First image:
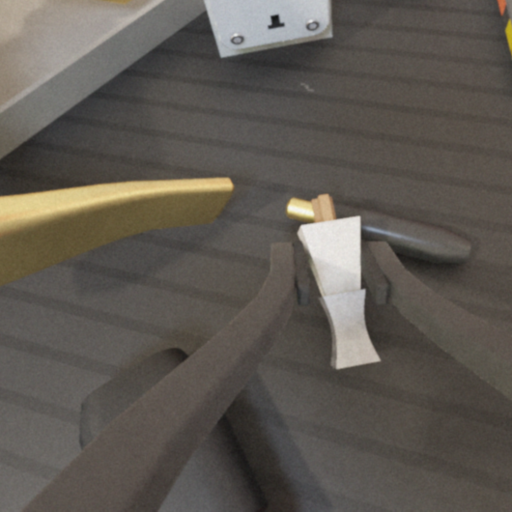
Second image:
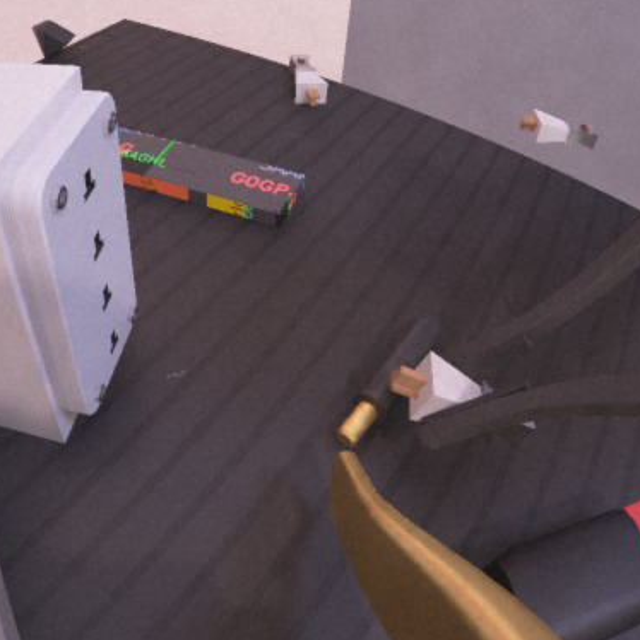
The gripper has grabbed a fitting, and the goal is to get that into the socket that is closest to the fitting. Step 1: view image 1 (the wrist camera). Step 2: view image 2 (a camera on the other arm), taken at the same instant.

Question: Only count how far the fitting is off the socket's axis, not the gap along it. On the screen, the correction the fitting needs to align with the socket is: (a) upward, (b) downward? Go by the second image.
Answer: (b) downward
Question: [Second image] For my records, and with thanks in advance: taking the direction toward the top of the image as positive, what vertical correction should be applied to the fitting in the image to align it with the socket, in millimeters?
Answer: -3.8 mm
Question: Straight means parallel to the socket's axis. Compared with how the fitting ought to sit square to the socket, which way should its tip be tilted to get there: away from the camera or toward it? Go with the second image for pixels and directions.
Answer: Away from the camera
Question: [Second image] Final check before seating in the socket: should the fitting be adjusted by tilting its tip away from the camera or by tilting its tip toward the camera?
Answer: It should be adjusted by tilting its tip 13.5° away from the camera.
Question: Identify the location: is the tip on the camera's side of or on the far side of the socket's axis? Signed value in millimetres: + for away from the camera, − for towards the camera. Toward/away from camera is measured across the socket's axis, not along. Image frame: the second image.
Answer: -0.9
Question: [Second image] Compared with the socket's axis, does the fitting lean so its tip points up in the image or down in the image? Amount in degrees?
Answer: 10.0° up
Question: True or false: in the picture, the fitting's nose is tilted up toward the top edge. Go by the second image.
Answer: True
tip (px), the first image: (322, 197)
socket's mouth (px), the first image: (275, 21)
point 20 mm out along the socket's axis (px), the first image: (285, 69)
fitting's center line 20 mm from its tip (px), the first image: (339, 286)
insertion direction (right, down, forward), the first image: [-0.14, -0.83, 0.54]
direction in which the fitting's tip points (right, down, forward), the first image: [-0.17, -0.95, 0.28]
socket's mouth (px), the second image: (113, 340)
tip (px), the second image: (395, 375)
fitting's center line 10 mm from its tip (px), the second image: (434, 390)
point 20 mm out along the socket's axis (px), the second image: (198, 357)
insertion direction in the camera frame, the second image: [-0.96, -0.17, 0.20]
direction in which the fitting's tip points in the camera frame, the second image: [-0.93, -0.36, -0.02]
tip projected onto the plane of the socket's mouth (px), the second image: (115, 323)
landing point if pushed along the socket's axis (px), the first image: (282, 12)
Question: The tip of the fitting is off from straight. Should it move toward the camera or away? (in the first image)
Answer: away
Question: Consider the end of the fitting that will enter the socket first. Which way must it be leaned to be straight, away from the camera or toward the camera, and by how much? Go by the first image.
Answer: Away from the camera, 16.7°
